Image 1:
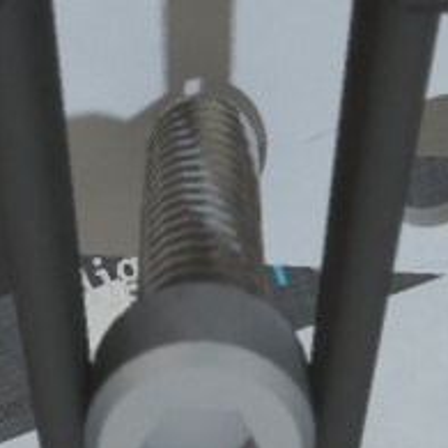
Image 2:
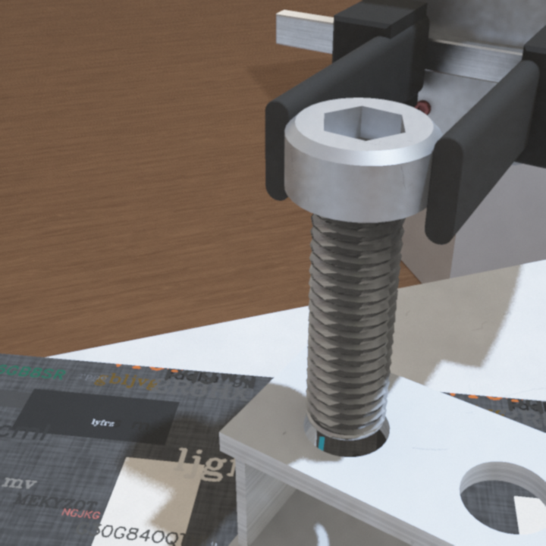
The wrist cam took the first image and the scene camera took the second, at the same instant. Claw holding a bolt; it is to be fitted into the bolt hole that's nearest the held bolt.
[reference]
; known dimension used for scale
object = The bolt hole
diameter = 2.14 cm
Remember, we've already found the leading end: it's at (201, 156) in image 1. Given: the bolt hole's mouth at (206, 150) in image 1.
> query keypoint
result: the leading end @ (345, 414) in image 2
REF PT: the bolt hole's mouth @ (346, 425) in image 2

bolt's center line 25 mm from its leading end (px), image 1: (201, 239)
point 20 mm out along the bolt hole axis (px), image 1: (206, 214)
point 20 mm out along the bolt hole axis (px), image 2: (350, 362)
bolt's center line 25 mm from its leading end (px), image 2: (350, 332)
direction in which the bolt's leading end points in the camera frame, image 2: [0.00, 0.84, 0.54]
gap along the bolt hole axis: 3.1 mm
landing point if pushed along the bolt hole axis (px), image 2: (344, 423)
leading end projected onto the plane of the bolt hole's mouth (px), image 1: (201, 147)

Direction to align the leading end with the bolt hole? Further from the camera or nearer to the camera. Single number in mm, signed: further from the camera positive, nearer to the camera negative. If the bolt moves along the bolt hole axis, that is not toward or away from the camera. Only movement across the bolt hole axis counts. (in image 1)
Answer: 0.5

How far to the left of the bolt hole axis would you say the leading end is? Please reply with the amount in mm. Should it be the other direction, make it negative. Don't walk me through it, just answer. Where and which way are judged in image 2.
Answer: 0.5

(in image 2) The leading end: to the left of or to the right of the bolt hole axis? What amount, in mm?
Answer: 0.5 mm left
